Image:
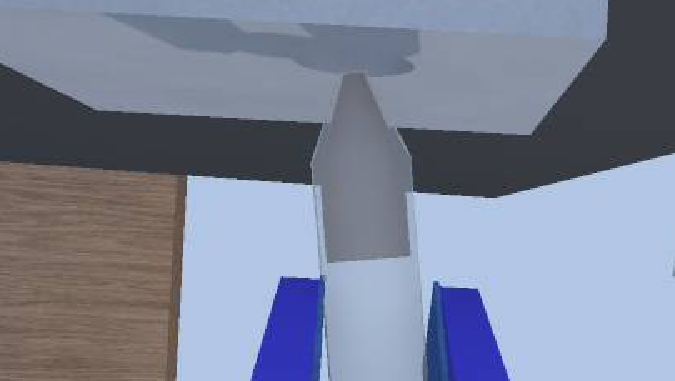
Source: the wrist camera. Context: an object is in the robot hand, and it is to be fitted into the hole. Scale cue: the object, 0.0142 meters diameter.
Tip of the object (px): (353, 69)
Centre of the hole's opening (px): (353, 63)
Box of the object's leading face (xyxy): [340, 66, 365, 72]
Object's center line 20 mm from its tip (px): (364, 210)
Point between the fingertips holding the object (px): (375, 321)
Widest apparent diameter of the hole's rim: 122 px
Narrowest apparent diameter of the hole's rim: 26 px
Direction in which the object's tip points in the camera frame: [-0.08, -1.00, -0.05]
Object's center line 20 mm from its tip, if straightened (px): (344, 210)
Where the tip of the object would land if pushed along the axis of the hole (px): (354, 53)
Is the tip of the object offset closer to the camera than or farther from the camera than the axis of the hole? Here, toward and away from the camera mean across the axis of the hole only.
Closer
